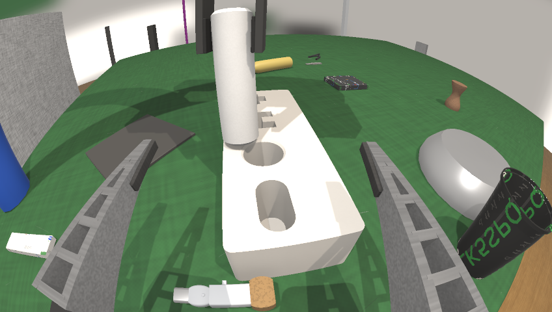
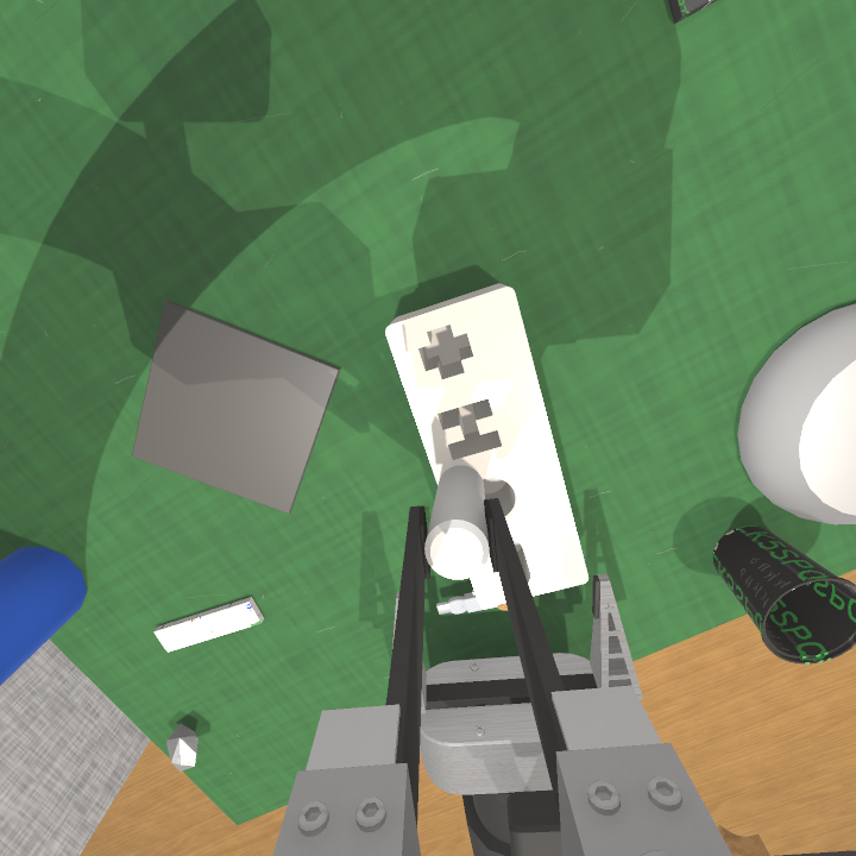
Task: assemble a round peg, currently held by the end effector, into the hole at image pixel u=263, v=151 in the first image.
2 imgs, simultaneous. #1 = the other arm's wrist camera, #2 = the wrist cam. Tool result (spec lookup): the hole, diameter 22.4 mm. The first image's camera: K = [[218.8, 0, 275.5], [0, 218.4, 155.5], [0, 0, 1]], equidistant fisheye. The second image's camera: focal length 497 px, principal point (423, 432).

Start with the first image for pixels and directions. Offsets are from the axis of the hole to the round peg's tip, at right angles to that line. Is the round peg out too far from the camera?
Yes
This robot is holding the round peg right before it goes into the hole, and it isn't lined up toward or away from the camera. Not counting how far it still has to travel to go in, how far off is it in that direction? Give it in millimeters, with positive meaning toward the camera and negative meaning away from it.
-12 mm
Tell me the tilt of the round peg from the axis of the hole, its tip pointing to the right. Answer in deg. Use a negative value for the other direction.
+1
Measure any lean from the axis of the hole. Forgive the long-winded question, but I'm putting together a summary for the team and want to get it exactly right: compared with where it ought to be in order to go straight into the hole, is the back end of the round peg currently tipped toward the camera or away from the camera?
Away
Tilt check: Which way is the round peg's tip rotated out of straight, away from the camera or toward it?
The tip is rotated 8° toward the camera.
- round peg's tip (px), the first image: (241, 139)
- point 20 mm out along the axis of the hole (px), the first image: (262, 119)
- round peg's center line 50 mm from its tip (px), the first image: (233, 51)
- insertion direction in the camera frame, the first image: [-0.01, 0.79, 0.62]
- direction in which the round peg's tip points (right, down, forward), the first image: [0.02, 0.87, 0.50]
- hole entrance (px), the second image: (492, 500)
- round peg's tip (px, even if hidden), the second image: (461, 486)
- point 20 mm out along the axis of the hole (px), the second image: (496, 521)
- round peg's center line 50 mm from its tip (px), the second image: (458, 526)
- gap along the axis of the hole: 1 mm
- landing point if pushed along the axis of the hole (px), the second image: (461, 484)
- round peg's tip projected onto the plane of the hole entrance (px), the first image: (241, 141)
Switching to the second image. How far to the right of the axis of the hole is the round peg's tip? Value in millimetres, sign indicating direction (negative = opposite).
-13
